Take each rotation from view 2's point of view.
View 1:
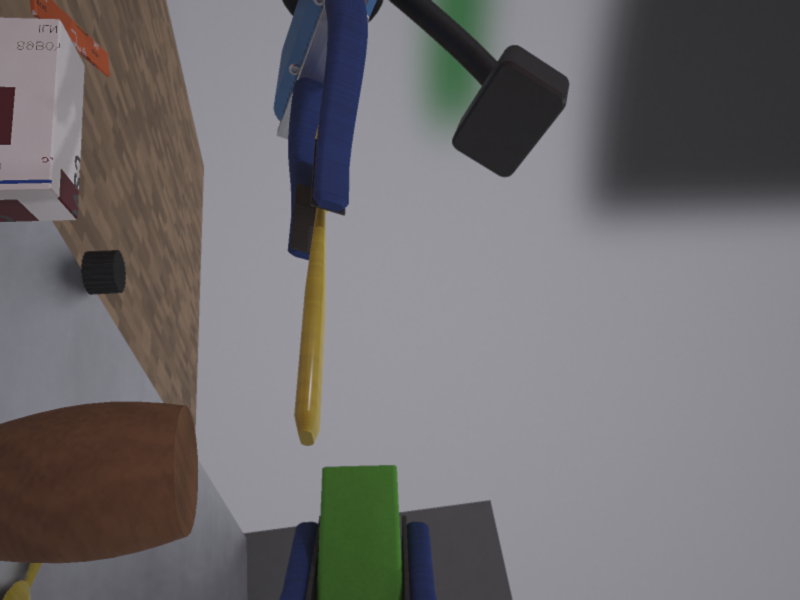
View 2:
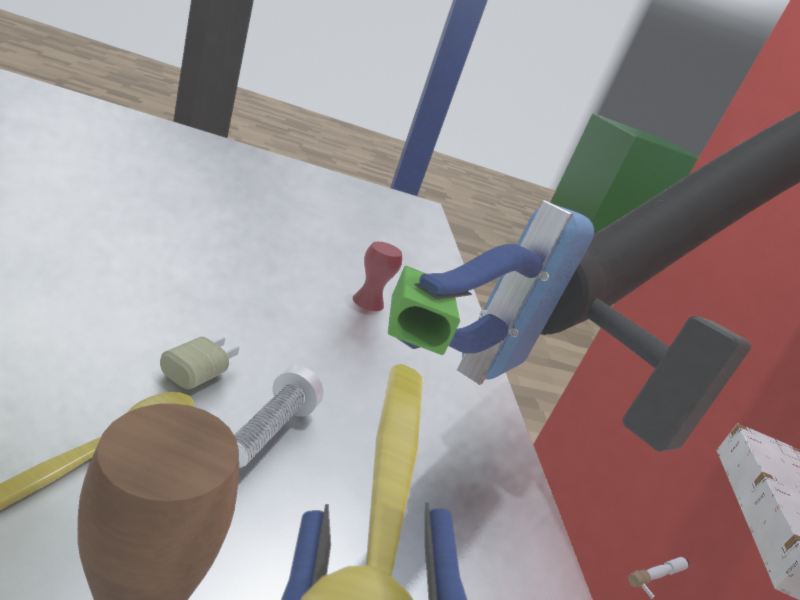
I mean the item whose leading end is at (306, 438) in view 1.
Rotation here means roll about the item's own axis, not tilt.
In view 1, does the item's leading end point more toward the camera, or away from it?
Toward
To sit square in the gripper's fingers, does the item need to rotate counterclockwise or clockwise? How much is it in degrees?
26 deg counterclockwise
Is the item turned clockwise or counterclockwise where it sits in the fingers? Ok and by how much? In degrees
26 deg clockwise
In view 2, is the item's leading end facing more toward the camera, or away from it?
Away
